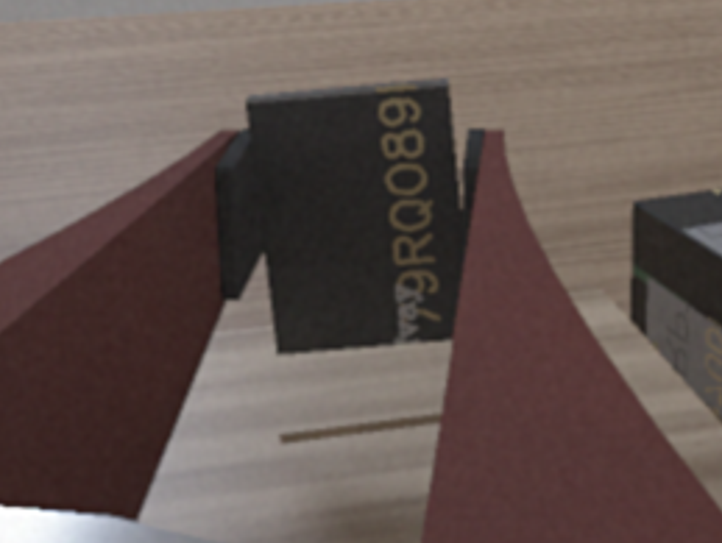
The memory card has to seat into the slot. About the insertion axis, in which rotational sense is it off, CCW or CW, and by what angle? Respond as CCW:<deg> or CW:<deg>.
CW:16
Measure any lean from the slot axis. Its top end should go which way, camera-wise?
Toward the camera.
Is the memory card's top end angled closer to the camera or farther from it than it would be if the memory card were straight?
It's angled farther from the camera.
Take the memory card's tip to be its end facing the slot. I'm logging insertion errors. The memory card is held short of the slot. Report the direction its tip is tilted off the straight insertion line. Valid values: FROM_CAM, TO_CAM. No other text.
TO_CAM
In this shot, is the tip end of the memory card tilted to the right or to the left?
It's tilted to the right.
